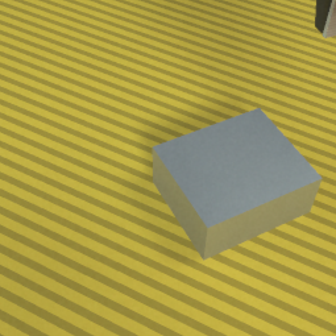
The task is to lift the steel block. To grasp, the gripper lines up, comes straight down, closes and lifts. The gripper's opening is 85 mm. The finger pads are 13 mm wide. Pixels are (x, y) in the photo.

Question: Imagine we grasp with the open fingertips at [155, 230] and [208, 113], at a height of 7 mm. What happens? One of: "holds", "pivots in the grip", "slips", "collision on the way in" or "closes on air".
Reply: slips
